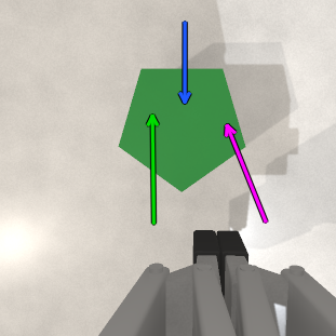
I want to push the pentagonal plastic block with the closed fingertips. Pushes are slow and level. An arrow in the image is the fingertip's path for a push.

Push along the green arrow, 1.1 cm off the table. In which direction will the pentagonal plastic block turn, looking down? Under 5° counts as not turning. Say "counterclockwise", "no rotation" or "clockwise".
clockwise

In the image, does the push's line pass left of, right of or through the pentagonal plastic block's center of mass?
Left of it

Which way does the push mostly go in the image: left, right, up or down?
up

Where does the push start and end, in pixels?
From (153, 223) to (152, 115)
